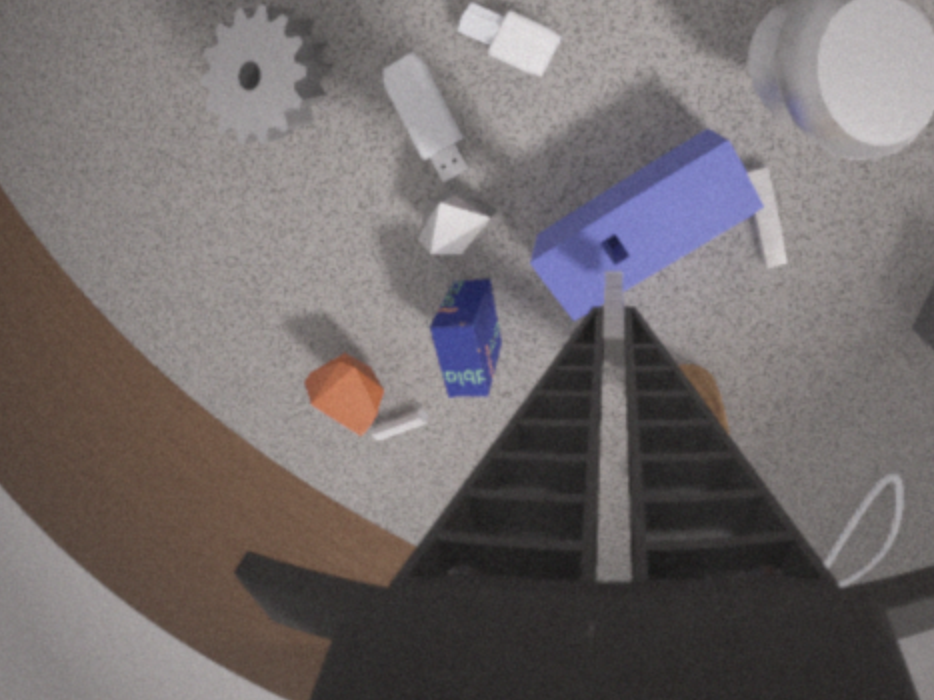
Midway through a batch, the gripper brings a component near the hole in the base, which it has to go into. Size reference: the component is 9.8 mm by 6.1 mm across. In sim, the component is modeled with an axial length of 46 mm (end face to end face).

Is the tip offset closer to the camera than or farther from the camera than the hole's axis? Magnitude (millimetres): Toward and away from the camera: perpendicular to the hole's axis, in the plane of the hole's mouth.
9.2 mm farther
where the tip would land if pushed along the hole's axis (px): [612, 273]
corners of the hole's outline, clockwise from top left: [598, 243], [615, 233], [630, 256], [614, 266]

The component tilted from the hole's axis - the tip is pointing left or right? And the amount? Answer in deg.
3° right
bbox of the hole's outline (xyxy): [598, 233, 630, 266]
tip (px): [613, 283]
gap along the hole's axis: 8.2 mm
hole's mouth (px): [614, 249]

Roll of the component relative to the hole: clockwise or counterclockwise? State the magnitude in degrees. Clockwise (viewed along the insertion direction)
33° clockwise

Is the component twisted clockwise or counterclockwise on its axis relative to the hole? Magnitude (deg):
33° clockwise
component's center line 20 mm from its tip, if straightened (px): [617, 309]
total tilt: 3°
